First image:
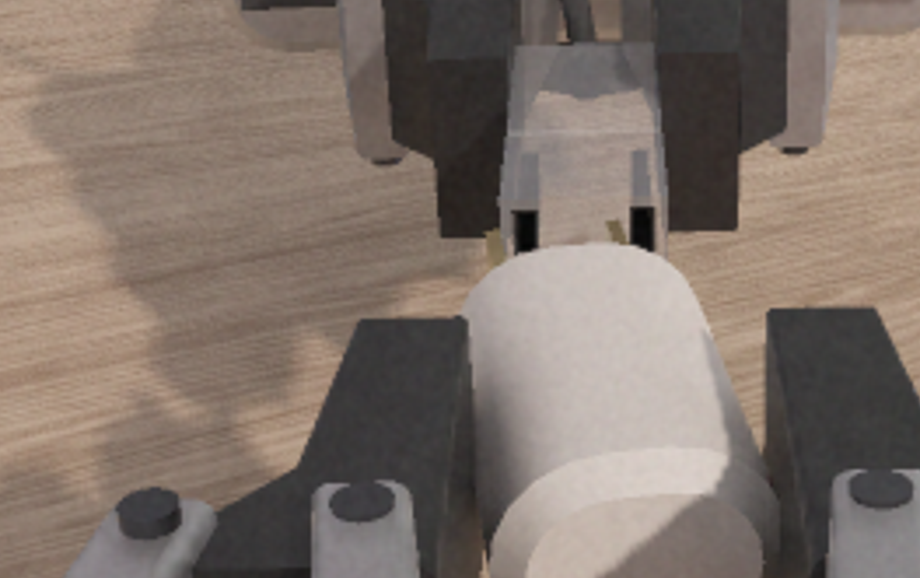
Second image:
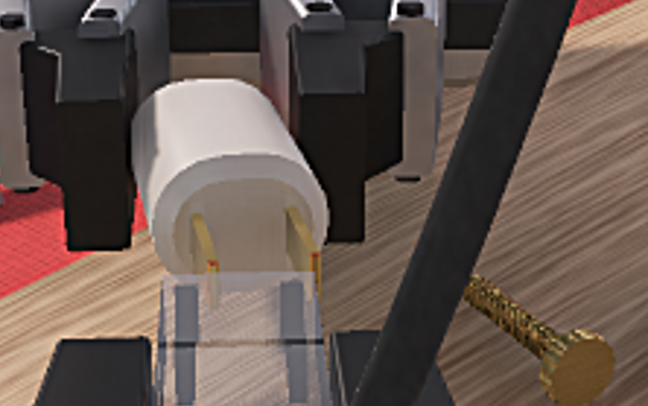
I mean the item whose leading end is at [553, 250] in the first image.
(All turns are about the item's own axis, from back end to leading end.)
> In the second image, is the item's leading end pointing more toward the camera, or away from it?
Toward
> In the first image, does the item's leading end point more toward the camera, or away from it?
Away
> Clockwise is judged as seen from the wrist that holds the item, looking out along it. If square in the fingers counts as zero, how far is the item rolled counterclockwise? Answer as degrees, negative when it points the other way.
0
